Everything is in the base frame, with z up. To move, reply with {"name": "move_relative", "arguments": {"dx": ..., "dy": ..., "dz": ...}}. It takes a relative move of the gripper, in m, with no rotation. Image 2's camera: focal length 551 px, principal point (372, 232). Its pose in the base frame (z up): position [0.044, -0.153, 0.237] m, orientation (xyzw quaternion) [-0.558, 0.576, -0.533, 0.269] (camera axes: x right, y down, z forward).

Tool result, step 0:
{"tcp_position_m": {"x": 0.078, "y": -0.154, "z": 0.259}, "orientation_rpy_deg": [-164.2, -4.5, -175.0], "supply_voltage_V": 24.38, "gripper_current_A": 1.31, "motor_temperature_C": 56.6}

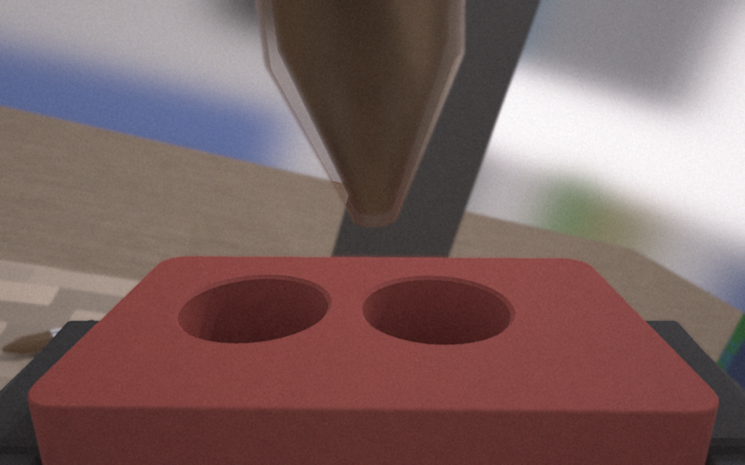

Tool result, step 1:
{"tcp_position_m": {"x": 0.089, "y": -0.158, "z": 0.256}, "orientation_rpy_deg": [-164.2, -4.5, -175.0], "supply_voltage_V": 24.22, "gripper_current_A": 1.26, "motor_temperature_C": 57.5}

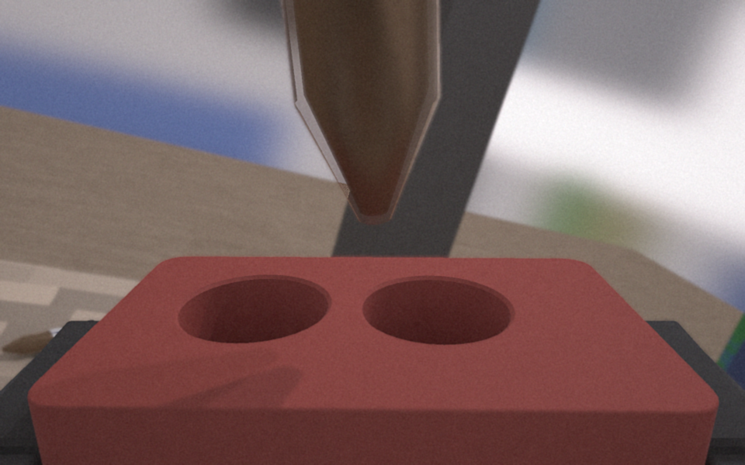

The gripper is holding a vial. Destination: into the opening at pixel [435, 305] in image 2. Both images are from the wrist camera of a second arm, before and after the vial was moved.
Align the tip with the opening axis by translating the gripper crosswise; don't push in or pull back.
{"name": "move_relative", "arguments": {"dx": 0.002, "dy": -0.007, "dz": 0.002}}

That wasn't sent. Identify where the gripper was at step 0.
{"x": 0.078, "y": -0.154, "z": 0.259}

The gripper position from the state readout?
{"x": 0.089, "y": -0.158, "z": 0.256}

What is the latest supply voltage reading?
24.22 V

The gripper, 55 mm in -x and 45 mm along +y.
{"name": "move_relative", "arguments": {"dx": -0.055, "dy": 0.045, "dz": 0.000}}
